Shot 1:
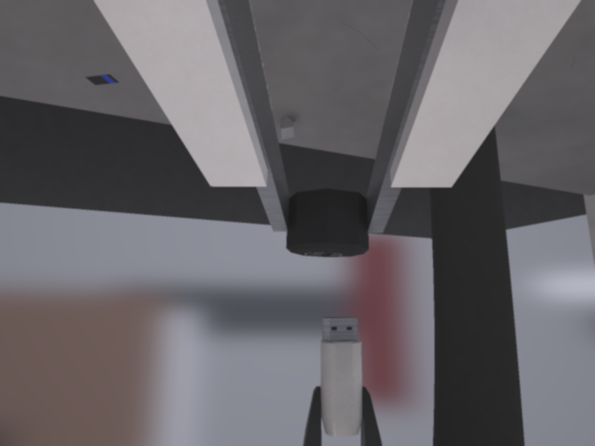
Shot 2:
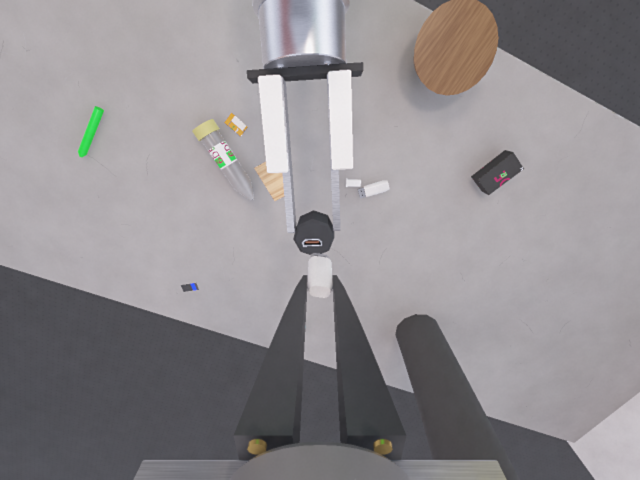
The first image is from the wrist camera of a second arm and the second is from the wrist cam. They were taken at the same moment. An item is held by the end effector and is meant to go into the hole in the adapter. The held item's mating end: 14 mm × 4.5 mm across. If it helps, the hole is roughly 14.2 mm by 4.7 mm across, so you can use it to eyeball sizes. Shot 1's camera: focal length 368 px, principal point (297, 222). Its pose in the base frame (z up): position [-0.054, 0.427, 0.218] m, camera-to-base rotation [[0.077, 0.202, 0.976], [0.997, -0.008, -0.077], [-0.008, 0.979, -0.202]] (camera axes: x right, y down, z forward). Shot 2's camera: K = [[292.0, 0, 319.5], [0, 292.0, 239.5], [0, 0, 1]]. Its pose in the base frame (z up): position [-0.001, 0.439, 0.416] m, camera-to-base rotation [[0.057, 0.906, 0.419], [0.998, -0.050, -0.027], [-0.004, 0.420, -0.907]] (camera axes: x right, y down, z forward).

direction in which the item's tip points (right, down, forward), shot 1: [0.00, -0.99, 0.17]
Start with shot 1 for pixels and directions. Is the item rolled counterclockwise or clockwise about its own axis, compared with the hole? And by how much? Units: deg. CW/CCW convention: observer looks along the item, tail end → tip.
12 deg clockwise
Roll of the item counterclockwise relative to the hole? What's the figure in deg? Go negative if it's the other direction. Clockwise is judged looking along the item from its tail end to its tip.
-12
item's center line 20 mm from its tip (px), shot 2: (319, 271)
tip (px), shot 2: (319, 256)
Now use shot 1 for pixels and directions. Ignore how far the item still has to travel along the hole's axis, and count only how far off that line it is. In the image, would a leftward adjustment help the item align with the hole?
Yes
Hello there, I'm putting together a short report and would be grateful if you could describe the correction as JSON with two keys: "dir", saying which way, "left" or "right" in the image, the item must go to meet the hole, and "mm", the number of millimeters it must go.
{"dir": "left", "mm": 7}
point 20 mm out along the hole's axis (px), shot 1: (322, 302)
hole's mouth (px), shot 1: (323, 254)
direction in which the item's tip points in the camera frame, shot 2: [0.00, -0.45, 0.89]
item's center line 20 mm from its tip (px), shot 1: (340, 368)
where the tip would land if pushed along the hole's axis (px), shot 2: (320, 241)
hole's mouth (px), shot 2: (312, 242)
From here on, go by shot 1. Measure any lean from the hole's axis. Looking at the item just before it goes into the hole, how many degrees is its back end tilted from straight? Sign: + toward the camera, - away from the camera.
-2°
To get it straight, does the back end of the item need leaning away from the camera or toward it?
Toward the camera
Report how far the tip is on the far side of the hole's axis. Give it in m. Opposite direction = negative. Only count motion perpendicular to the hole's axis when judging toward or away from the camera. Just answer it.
-0.001
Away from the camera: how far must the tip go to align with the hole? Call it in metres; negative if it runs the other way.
0.001
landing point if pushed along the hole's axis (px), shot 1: (340, 254)
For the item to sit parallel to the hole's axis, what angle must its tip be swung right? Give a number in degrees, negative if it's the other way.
1
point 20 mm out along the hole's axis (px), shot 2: (310, 253)
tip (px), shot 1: (340, 317)
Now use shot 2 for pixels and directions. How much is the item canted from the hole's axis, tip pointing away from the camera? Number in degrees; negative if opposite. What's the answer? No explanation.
-2
